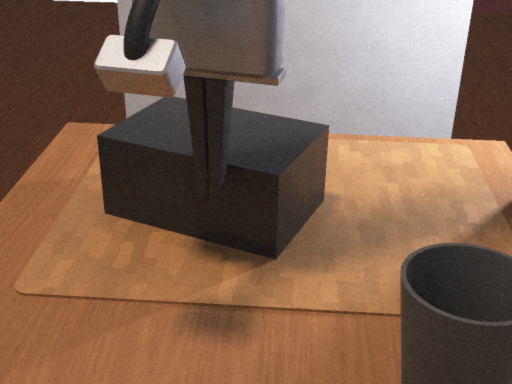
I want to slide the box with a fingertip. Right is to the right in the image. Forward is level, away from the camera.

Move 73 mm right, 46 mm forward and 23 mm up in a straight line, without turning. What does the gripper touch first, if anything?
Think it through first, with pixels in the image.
Path of the gripper's tip: (211, 191) to (302, 143)
Height above the table: 64 mm to 87 mm
After 18 mm, a finger hits the box at (242, 167).
Answer: The box
